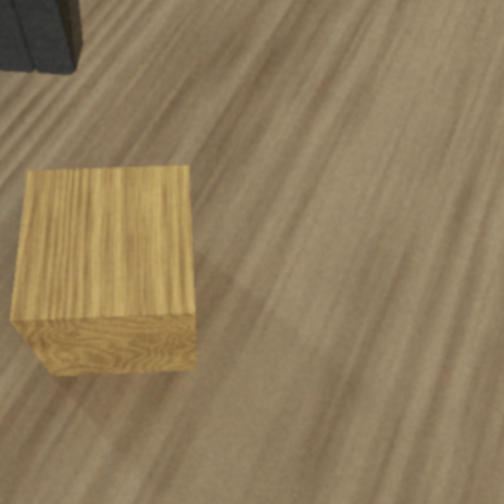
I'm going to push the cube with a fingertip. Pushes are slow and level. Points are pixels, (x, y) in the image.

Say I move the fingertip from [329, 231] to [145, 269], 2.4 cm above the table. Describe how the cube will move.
It slides along with almost no turn.
